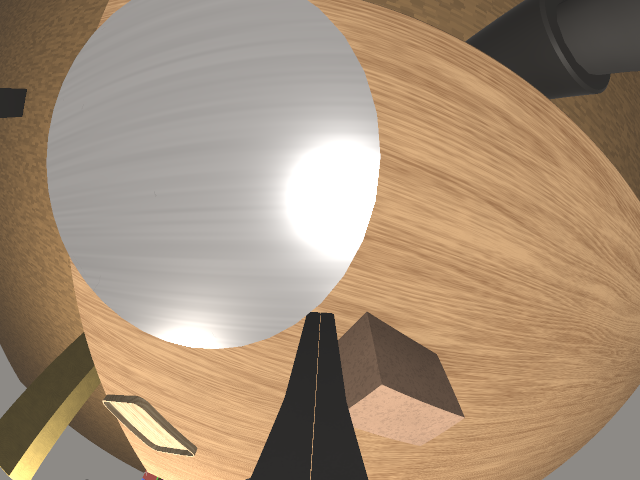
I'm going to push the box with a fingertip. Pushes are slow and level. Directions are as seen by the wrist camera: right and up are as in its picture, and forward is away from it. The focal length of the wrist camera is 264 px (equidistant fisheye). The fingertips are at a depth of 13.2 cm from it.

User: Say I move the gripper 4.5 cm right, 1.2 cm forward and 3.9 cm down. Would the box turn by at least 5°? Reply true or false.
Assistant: true

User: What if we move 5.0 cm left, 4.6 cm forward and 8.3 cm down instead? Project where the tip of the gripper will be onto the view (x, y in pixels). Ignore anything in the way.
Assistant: (256, 394)

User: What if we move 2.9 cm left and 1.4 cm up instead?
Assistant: (263, 287)

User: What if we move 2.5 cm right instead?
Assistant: (368, 314)
